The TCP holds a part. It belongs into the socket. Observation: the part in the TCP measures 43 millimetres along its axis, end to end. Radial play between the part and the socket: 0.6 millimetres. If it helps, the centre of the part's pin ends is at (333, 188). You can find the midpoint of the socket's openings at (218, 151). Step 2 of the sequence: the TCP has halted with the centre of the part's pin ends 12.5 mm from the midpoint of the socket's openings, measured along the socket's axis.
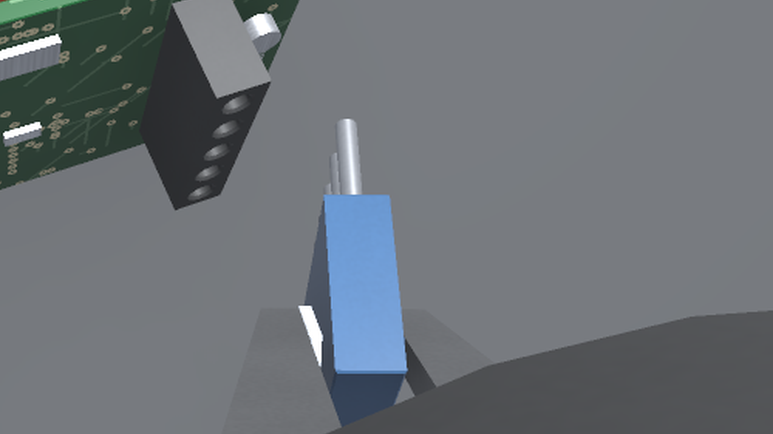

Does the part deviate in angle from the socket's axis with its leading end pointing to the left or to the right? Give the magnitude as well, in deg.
right, 18.6°
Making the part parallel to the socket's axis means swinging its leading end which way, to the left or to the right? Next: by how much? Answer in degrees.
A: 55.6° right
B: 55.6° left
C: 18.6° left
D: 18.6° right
C
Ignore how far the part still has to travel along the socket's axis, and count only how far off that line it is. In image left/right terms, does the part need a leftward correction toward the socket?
Yes
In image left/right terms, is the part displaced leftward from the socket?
No
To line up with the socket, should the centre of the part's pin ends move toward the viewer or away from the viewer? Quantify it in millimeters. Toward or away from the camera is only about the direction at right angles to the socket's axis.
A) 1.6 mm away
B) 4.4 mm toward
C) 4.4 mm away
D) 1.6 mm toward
B
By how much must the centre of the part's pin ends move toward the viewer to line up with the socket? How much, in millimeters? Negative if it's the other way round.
4.4
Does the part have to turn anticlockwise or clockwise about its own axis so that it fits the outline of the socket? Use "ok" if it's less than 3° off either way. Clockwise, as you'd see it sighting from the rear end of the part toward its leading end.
clockwise
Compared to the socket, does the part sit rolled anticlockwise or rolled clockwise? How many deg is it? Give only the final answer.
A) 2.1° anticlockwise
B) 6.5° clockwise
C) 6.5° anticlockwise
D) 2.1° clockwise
C
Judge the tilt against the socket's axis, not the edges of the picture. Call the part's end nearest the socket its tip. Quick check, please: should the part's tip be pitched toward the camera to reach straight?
Yes
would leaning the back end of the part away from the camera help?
yes
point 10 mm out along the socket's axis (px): (244, 206)
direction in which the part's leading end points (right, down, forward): [0.01, -0.86, 0.52]
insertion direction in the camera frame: [-0.39, -0.88, 0.26]
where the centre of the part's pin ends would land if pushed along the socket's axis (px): (300, 121)
